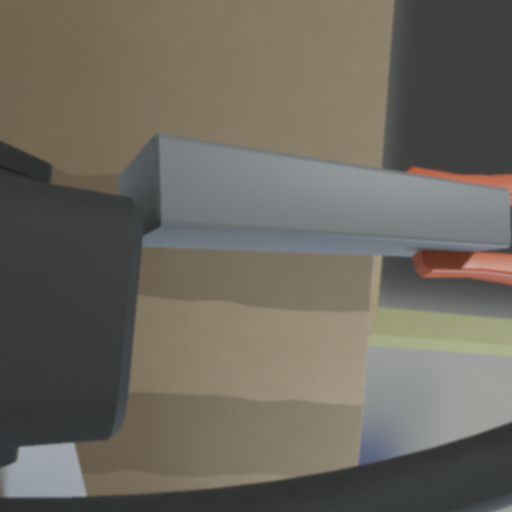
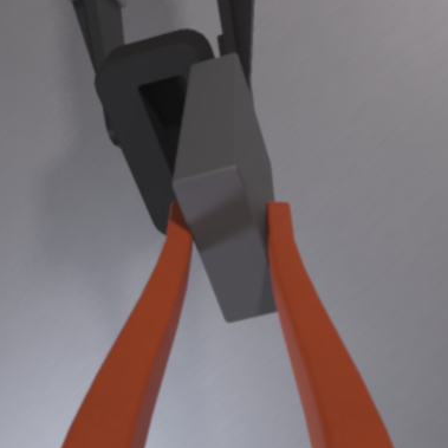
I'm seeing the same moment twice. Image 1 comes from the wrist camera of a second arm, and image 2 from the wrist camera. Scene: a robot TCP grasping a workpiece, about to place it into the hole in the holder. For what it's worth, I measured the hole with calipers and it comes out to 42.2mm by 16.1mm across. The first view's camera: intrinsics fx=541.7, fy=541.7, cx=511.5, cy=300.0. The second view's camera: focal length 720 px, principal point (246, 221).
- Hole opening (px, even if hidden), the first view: (109, 297)
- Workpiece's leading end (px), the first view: (134, 197)
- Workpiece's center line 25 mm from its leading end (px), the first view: (272, 209)
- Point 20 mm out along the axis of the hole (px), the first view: (225, 304)
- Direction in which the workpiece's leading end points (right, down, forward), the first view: [-0.73, 0.02, -0.68]
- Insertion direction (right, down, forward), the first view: [-0.73, -0.08, -0.68]
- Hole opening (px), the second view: (181, 138)
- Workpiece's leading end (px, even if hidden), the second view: (232, 118)
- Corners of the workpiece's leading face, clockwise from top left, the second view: (191, 66), (235, 53), (270, 166), (229, 176)
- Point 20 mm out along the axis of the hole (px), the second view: (171, 167)
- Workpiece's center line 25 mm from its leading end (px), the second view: (232, 151)
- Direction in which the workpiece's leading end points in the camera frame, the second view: [-0.01, -0.52, 0.86]
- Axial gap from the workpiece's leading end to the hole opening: 1.8 mm
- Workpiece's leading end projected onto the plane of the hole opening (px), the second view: (233, 115)
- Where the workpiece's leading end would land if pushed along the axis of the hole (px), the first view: (122, 195)
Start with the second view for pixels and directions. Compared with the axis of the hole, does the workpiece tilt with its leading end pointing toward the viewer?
No
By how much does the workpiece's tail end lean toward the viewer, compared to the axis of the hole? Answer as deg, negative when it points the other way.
+3.3
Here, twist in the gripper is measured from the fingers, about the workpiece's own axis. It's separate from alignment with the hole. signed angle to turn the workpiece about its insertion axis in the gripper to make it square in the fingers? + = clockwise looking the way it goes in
+17.3°
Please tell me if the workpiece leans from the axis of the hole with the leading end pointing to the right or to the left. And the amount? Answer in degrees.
4.6° left
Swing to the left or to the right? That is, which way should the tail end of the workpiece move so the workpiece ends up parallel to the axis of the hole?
Left
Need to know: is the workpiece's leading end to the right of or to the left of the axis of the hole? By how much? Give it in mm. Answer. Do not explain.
14.1 mm right
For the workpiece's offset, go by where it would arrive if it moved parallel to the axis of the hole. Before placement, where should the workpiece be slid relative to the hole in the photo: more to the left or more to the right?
It should be slid more to the left.
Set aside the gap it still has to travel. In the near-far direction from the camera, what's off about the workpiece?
It's too near the camera.
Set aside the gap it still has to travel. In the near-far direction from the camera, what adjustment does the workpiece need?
Move it farther from the camera.
